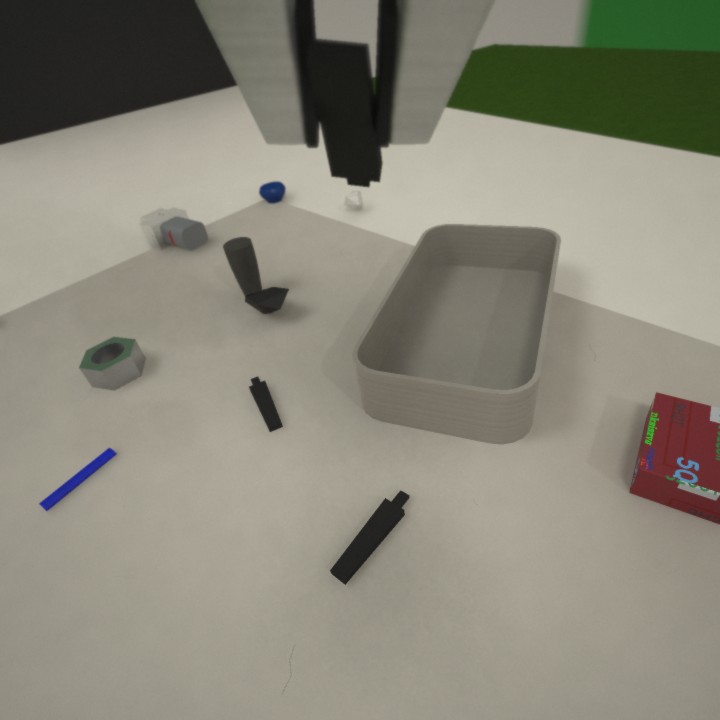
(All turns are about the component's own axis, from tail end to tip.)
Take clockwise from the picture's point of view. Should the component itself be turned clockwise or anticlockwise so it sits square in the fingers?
anticlockwise
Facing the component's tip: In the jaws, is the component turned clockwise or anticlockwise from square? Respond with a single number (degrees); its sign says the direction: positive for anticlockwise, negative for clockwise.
8
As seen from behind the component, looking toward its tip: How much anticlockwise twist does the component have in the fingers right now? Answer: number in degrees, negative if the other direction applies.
-8
